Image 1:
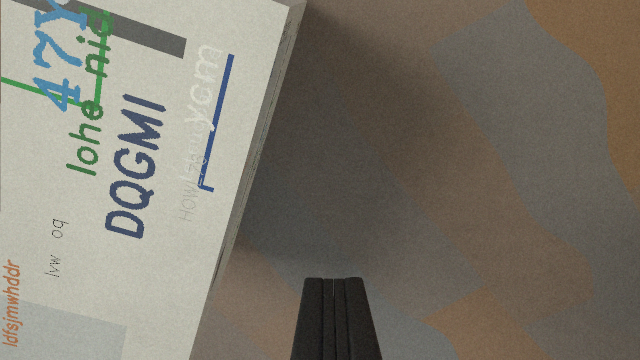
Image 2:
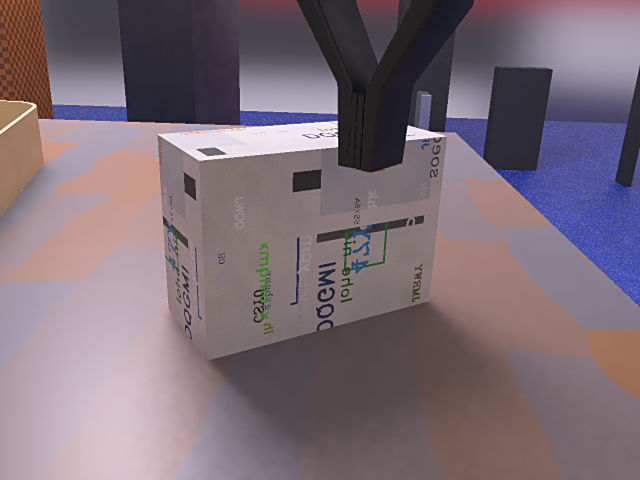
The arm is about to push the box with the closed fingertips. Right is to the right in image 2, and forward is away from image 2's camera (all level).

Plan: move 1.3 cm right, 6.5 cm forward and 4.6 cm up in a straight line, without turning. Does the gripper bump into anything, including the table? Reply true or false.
false
